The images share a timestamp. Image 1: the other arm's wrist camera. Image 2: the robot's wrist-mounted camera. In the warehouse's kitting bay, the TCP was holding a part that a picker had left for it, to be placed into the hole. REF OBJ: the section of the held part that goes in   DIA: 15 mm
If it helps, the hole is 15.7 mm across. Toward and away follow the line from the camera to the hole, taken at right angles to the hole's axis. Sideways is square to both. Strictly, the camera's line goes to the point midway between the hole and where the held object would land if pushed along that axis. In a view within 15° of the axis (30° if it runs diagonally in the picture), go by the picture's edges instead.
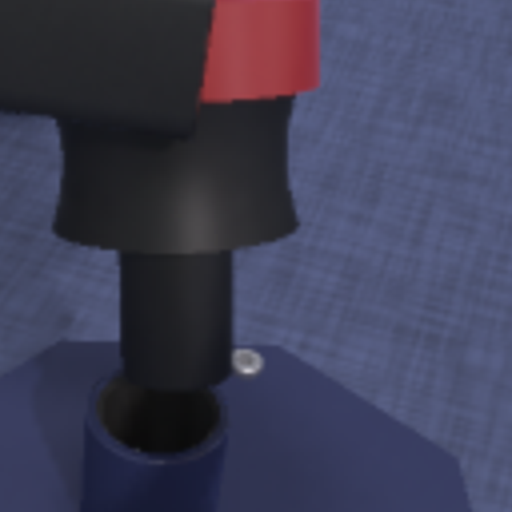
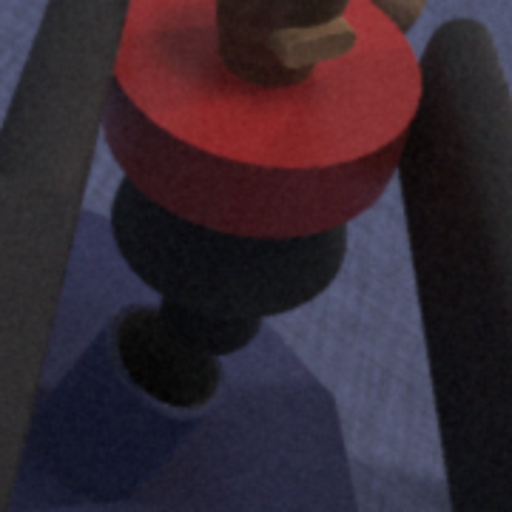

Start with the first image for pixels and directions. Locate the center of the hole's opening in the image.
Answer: (158, 409)
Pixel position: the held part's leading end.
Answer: (177, 374)
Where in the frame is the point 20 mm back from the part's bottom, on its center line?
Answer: (175, 229)
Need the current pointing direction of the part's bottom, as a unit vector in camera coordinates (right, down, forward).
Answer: [0.03, 0.98, 0.21]
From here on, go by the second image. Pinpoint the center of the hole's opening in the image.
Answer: (168, 357)
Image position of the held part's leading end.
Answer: (210, 315)
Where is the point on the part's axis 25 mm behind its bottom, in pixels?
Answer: (235, 198)
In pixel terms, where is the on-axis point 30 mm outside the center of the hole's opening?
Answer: (281, 227)
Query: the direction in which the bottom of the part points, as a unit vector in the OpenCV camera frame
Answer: [-0.17, 0.76, 0.63]
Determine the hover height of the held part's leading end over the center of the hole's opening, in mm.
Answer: 8.8
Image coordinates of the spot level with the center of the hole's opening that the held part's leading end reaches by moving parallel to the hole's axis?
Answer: (179, 350)
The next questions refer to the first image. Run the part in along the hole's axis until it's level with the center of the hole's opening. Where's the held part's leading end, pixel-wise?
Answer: (172, 420)
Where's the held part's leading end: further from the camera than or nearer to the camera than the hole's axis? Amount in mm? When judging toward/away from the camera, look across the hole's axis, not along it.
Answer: 1.8 mm nearer
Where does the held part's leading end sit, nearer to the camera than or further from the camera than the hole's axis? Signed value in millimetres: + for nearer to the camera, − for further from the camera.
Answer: 1.8
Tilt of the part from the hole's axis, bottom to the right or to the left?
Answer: Right
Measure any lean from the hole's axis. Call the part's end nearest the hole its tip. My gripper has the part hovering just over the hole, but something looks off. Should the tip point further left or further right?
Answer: Further left.
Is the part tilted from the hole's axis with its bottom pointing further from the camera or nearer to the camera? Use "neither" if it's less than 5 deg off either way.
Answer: Nearer
